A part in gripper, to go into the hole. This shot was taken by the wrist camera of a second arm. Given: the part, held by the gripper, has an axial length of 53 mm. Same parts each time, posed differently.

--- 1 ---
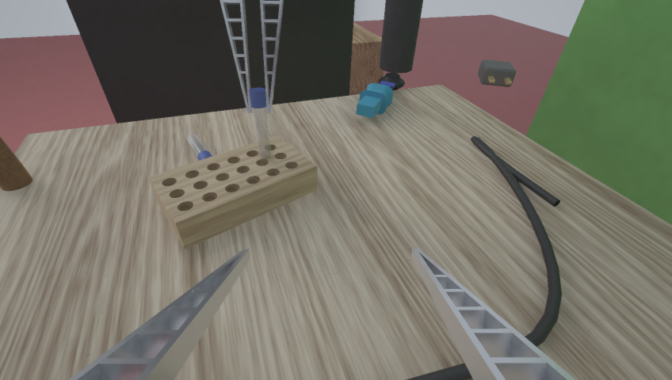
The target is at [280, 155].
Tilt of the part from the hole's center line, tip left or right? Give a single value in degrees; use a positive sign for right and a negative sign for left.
1
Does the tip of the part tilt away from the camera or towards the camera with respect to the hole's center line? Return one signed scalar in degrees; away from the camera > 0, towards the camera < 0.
-8

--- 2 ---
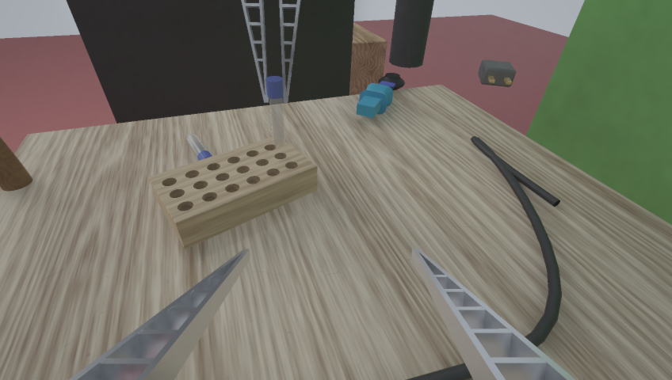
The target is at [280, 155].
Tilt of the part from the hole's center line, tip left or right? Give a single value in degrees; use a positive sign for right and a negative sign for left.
0
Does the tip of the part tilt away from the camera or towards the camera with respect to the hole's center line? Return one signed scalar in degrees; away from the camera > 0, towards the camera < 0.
0

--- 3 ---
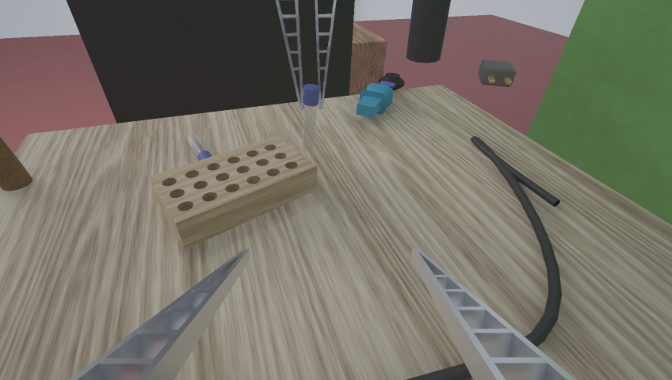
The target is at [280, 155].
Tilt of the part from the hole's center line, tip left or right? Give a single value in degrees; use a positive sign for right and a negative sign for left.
-4
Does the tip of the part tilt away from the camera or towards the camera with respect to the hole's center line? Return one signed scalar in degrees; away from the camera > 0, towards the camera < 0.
1

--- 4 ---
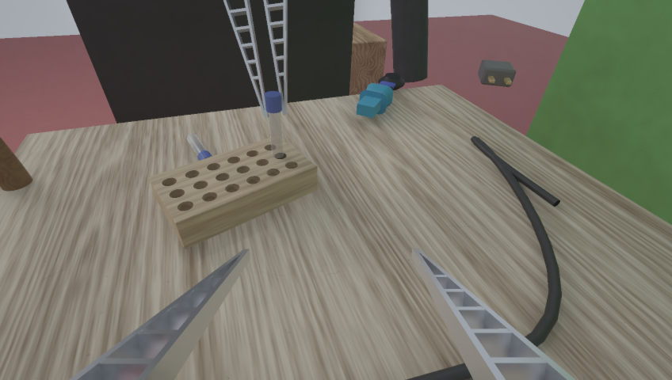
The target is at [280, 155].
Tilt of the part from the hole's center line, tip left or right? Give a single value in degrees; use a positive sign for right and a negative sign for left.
0
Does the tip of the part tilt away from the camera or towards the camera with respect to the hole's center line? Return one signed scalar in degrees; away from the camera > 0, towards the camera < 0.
0

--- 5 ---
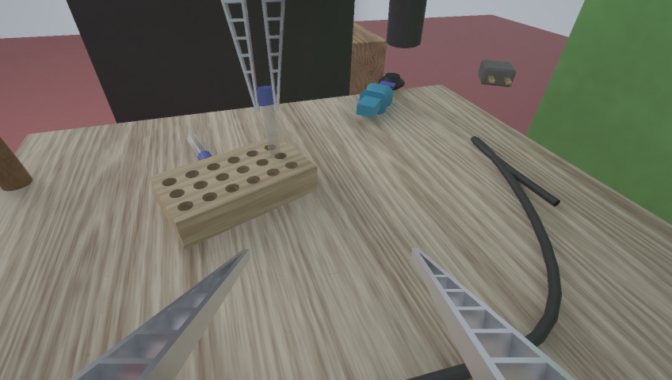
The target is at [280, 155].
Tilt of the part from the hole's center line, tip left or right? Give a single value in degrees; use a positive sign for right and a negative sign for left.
4
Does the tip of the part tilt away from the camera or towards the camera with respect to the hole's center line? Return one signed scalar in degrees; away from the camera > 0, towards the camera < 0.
-11

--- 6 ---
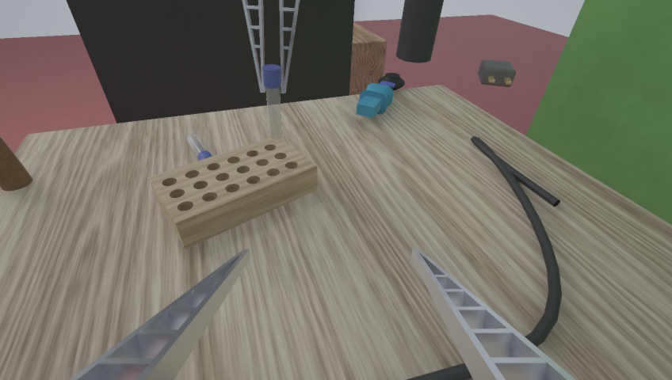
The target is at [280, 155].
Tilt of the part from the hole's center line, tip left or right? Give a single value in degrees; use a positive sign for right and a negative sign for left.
-1
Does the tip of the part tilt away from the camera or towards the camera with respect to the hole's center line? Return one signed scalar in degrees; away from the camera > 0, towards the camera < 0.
1

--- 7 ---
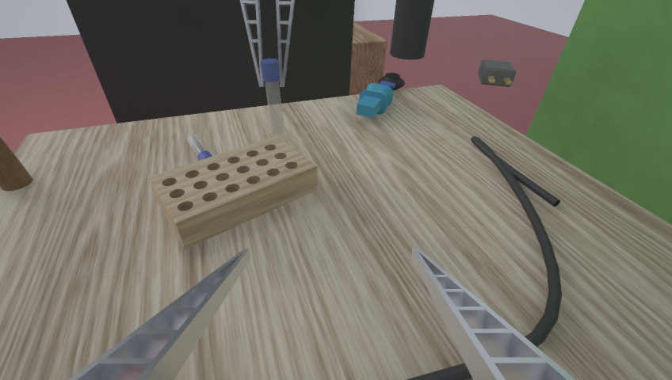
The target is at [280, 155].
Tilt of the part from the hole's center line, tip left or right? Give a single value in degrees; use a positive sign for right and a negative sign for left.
2
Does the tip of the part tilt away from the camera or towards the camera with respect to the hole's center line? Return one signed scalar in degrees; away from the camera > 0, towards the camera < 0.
0

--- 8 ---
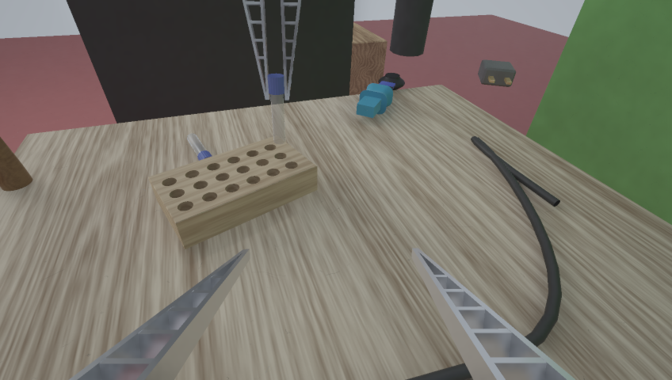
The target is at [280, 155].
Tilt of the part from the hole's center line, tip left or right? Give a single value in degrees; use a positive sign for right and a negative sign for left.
-1
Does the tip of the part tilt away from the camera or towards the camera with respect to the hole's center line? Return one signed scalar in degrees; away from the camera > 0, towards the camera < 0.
-5
